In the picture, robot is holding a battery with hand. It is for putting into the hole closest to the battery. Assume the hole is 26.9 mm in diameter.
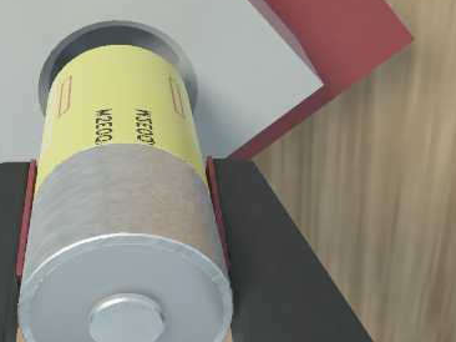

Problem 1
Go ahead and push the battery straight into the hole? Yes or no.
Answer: Yes. It's lined up and straight, so guide it straight in.
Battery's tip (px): (118, 107)
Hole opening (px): (118, 94)
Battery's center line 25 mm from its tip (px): (121, 190)
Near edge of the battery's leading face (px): (117, 43)
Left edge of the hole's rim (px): (47, 95)
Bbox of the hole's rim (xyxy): [48, 30, 188, 152]
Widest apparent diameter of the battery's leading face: 140 px
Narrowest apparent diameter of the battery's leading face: 121 px
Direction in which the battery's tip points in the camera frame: [-0.04, -0.50, 0.87]
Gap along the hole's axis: 4.7 mm
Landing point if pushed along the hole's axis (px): (118, 95)
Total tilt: 1°
